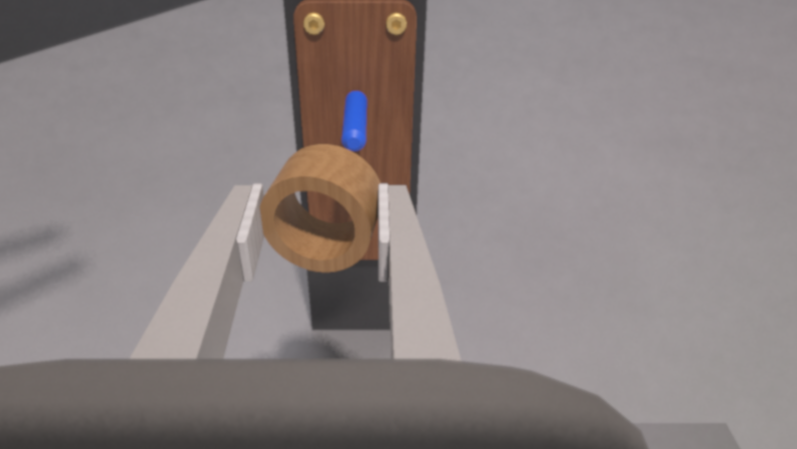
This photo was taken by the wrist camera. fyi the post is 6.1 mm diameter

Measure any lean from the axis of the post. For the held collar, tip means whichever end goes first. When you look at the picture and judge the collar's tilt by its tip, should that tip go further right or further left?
The tip should go further left.
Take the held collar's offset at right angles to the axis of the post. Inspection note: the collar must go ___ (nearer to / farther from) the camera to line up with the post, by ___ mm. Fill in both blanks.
Farther from, 5 mm
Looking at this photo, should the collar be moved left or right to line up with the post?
It should be moved right.
